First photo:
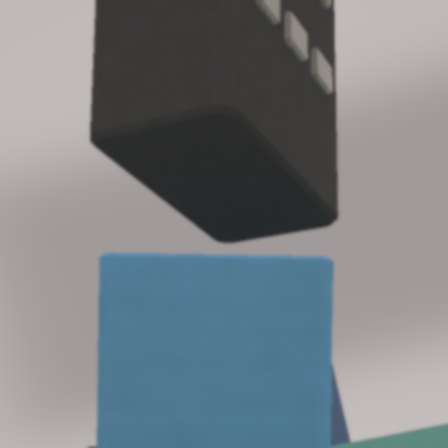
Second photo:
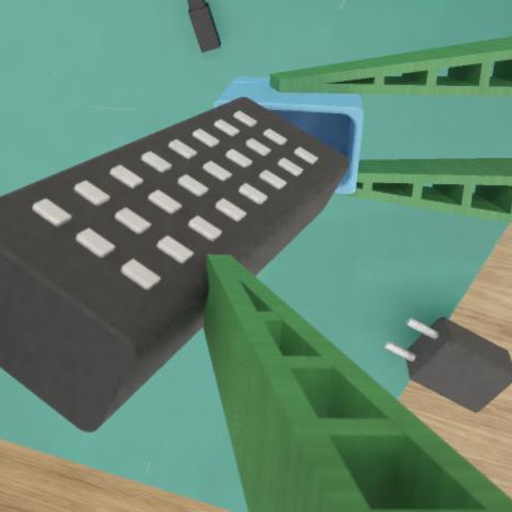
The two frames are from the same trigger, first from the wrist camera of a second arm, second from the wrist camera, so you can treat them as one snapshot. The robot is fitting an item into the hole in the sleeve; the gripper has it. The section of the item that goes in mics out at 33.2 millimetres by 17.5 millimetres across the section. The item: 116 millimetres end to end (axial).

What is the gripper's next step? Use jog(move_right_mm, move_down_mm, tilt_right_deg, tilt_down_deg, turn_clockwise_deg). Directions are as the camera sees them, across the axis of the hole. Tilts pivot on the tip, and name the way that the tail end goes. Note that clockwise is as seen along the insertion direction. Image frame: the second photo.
jog(0.5, 0.2, 14, -1, -25)
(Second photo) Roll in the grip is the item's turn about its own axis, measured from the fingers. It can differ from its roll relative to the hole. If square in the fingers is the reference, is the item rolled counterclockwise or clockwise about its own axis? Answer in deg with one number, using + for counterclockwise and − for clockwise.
-24
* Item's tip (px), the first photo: (223, 187)
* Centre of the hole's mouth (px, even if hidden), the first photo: (220, 274)
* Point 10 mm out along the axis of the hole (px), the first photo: (222, 186)
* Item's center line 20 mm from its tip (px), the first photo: (225, 31)
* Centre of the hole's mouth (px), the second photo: (283, 147)
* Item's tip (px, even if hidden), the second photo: (279, 154)
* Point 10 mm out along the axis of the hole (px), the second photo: (281, 155)
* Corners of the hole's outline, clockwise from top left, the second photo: (219, 107), (356, 114), (348, 188), (215, 178)
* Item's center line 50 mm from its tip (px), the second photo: (203, 204)
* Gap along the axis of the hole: 10 mm
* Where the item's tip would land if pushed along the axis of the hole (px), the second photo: (281, 146)
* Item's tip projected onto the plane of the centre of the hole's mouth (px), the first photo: (222, 274)
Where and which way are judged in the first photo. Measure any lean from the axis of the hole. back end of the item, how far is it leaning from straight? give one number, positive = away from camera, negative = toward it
+14°
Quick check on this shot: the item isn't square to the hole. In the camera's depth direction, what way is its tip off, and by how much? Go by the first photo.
Toward the camera, 14°
